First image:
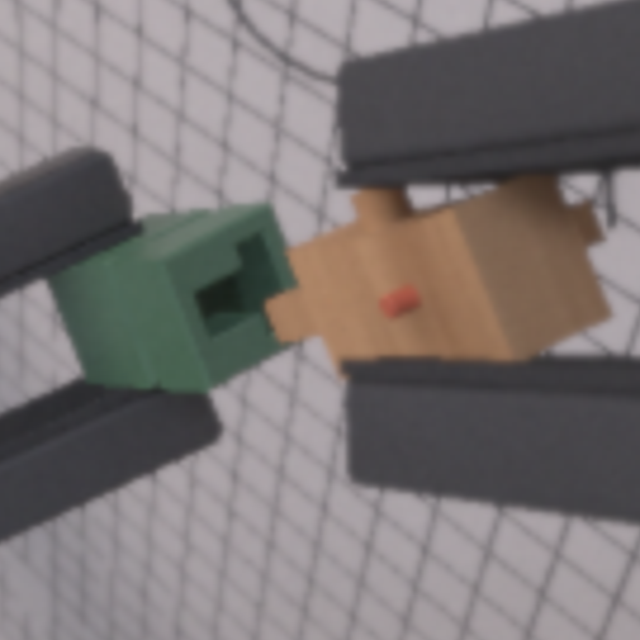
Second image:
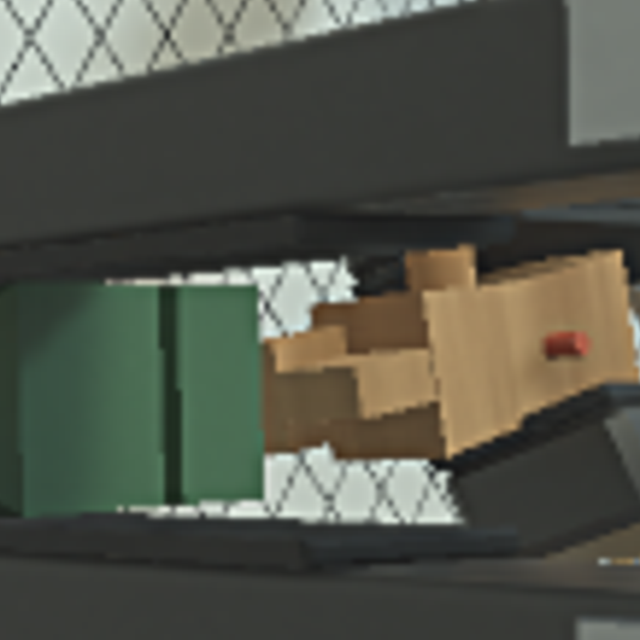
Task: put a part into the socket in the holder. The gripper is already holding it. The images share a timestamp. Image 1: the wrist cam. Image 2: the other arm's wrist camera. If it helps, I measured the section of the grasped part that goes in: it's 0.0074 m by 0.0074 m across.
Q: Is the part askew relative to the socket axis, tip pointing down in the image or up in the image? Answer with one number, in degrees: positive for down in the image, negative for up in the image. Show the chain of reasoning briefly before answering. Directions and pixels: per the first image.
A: Tip at (309,305)
20 mm back along its center line: (452,278)
If it were straight, that would be at (482,303)
The difference has a component of 25.4 px up in the image
At about 14.63 px/mm, that's 25.4 / 14.63 = 1.7 mm
Its rear end leans asin(1.7 / 20) = 5° that way, so its tip points down in the image
Answer: 5
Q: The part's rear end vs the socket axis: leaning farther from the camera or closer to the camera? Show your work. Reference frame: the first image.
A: Tip at (309,305)
20 mm back along its center line: (452,278)
If it were straight, that would be at (482,303)
The difference has a component of 28.6 px closer to the camera
At about 12.11 px/mm, that's 28.6 / 12.11 = 2.4 mm
Its rear end leans asin(2.4 / 20) = 7° that way, so its tip points farther from the camera
Answer: closer
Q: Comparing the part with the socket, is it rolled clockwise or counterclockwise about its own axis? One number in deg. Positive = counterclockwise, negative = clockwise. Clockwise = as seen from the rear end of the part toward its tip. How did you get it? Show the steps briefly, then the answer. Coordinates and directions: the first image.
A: Across its tip, its midline runs from (291,262) to (327,348)
Matched to the socket, that would run from (289,262) to (328,347)
So it's rolled about 3° clockwise
Answer: -3
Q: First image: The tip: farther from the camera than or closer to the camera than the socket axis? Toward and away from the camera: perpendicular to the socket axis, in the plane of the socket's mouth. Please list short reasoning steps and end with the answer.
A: The first image: tip at (309,305), socket at (242,296)
The second image: tip at (305,395), socket at (166,396)
Let g be the gap along the axis, d the offset away from the first image's camera, and s the offset downward in the first image
s ≈ 0.8 mm
In the first image it looks 5.1 mm out along the axis: 0.54 g + 0.84 d = 5.1
In the second image it looks 7.9 mm out along the axis: 0.55 g - 0.76 d + 0.34 s = 7.9
Solving: g = 11.8 mm, d = -1.5 mm
Answer: closer
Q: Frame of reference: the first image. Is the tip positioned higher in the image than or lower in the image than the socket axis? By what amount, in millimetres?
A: lower, 0.8 mm
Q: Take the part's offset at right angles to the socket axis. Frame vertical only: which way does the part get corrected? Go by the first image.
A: Toward the top
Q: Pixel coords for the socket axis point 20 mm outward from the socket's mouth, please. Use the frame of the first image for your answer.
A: (391,292)
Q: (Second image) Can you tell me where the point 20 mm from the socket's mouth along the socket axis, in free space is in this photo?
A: (352,391)
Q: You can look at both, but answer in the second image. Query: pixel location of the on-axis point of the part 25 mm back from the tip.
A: (538,342)
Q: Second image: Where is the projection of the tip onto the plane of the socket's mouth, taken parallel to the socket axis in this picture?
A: (193,398)
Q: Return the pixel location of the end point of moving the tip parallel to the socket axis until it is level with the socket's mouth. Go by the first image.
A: (227,306)
